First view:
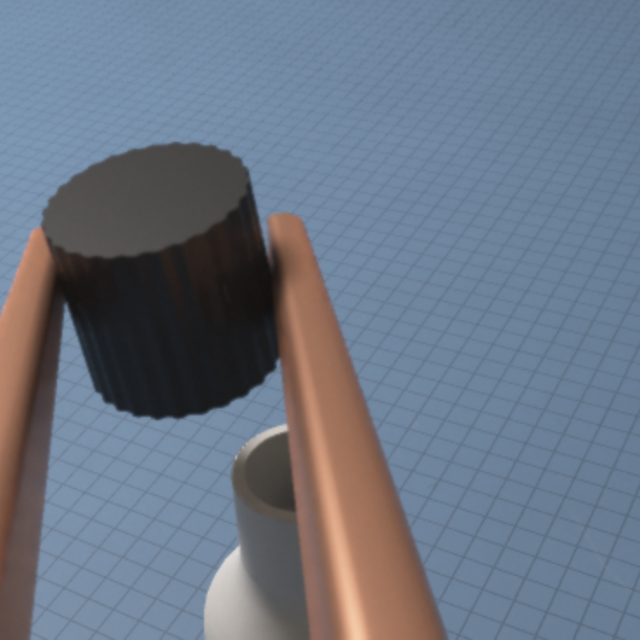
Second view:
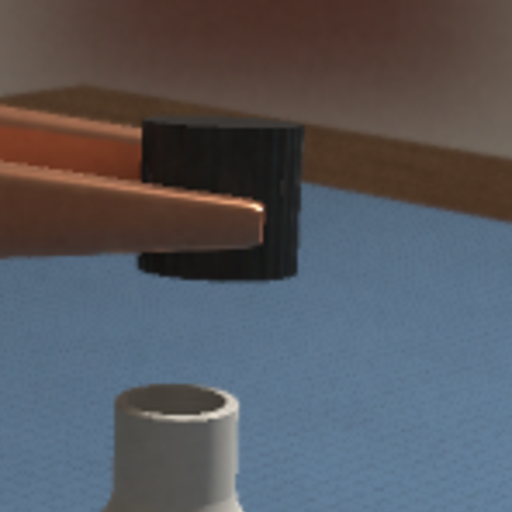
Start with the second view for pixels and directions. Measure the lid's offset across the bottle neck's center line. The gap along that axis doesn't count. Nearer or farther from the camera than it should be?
farther
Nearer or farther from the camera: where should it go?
nearer
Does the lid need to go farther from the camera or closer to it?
Closer to the camera, by 12.1 mm.
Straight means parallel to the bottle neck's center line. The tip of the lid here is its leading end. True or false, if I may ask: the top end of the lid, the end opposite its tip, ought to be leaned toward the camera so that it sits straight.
True
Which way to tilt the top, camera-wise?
Toward the camera.
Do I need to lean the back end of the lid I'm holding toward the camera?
Yes.
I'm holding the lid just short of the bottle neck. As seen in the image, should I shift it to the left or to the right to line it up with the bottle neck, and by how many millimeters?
To the left, 5.6 mm
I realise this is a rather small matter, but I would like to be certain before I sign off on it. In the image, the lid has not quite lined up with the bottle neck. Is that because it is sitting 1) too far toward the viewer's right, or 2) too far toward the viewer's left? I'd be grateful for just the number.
1
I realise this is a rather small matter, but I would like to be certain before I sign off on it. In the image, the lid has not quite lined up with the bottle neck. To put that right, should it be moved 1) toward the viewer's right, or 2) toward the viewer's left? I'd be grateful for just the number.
2
